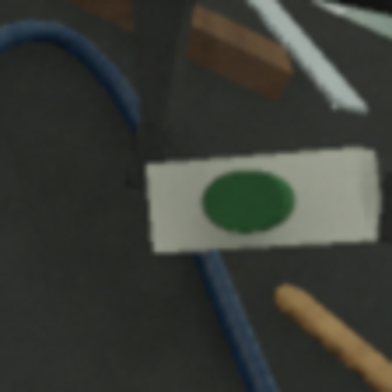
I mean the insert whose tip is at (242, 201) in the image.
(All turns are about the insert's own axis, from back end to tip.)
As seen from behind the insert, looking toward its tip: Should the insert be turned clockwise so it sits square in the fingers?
no
